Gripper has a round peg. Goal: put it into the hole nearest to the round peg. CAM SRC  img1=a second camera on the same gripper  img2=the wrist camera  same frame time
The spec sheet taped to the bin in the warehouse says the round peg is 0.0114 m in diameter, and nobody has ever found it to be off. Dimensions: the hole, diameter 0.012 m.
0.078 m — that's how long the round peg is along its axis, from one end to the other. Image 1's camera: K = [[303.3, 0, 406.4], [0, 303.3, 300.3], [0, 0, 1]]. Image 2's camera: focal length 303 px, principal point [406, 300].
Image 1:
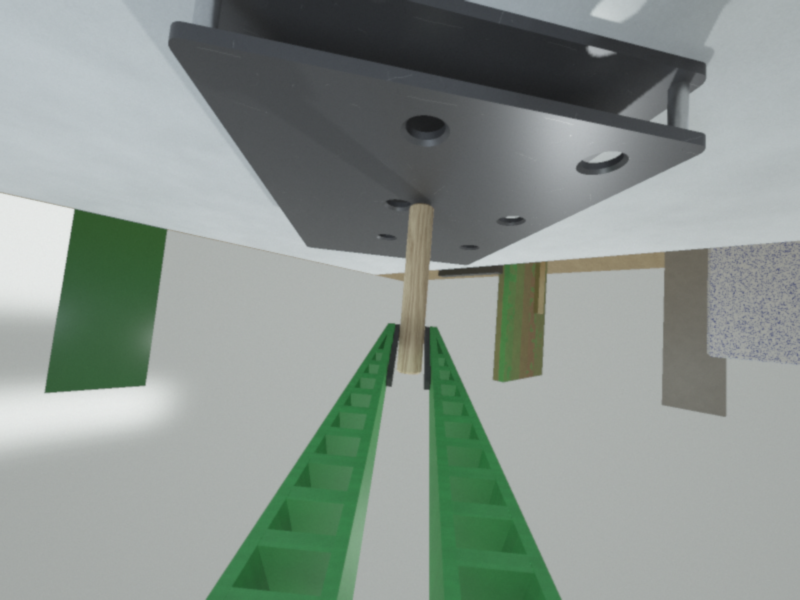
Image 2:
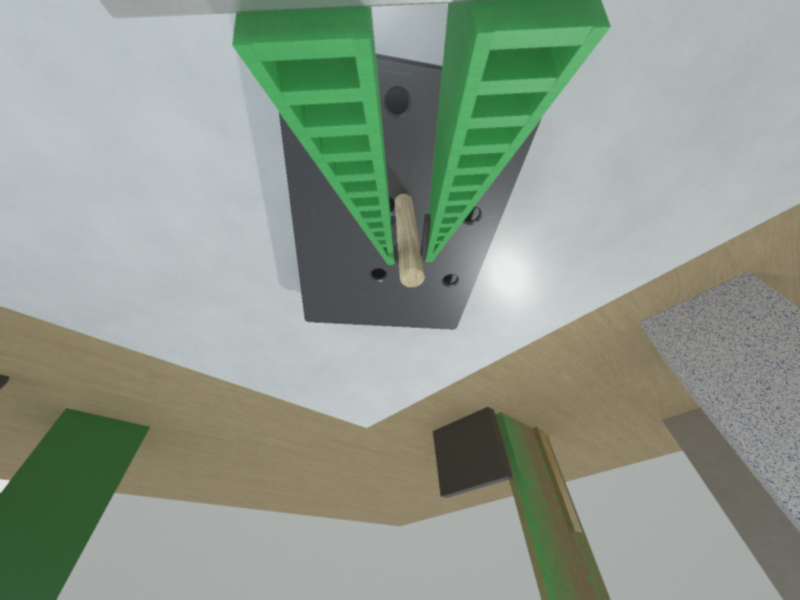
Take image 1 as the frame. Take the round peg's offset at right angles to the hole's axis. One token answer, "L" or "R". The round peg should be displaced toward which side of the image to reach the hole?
L
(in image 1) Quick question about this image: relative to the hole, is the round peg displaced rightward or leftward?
It's displaced rightward.
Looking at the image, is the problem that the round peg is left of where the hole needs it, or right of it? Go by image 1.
It's right of it.
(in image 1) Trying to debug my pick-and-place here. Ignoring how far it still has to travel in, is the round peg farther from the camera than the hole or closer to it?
Closer
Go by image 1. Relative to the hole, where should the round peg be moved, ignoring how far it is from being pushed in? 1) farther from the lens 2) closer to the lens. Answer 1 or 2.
1
